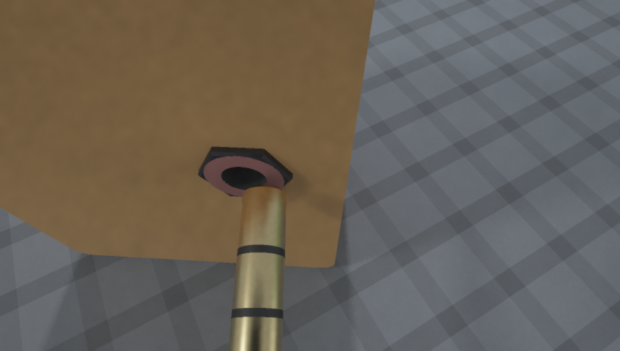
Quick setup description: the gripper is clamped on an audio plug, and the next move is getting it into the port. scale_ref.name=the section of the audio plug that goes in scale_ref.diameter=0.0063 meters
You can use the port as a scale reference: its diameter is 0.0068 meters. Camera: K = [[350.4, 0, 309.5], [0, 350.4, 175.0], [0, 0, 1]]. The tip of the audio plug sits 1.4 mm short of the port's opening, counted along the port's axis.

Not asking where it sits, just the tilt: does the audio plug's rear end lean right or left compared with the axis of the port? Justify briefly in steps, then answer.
Tip at (265, 189)
20 mm back along its center line: (255, 341)
If it were straight, that would be at (243, 339)
The difference has a component of 13.5 px right
At about 8.49 px/mm, that's 13.5 / 8.49 = 1.6 mm
Its rear end leans asin(1.6 / 20) = 5° that way, so its tip points left
So: right
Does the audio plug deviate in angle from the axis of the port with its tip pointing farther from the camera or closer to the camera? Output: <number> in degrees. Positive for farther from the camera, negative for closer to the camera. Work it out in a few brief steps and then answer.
If it were straight, the audio plug would be seen about 62° from end-on
It's seen about 66° from end-on
Its rear end leans 66 - 62 = 4° farther from the camera, so its tip points closer to the camera
So: -4
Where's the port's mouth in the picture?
(244, 179)
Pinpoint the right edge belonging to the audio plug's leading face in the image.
(280, 190)
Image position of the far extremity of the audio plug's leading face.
(263, 195)
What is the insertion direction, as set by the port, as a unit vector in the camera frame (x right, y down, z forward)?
[0.06, -0.85, 0.52]
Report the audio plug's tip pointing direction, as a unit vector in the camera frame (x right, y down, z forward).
[0.00, -0.90, 0.44]
